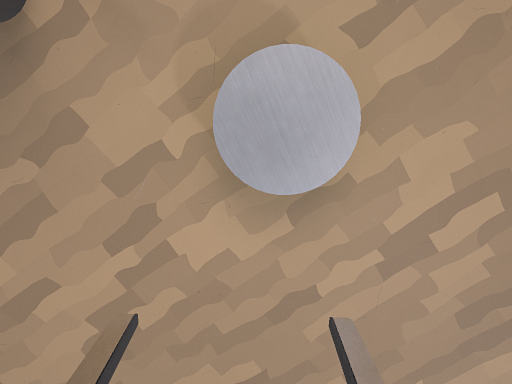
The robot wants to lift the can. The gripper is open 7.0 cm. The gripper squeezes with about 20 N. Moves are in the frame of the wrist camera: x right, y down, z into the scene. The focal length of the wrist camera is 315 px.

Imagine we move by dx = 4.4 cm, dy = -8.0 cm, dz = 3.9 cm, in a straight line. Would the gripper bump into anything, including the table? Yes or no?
No
